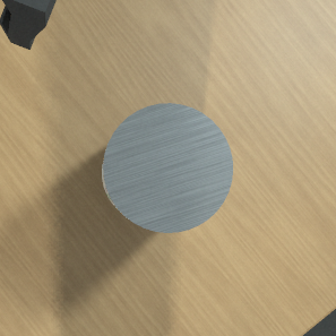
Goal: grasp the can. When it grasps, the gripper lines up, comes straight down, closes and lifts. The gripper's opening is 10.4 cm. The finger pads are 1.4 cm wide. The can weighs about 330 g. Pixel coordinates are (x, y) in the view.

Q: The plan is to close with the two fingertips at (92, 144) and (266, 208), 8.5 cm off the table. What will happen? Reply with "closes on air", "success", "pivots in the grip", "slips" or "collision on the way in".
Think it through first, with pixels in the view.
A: Way in: clear.
The fingers overlap it by 3.7 cm from their tips.
Width at the pads: 6.5 cm
Once gripped, the pads press on it head-on.
Weight: about 330 g
Center of mass: (157, 171), 0.1 cm horizontally from the middle of where it's gripped
The pads can hold that.
Answer: success
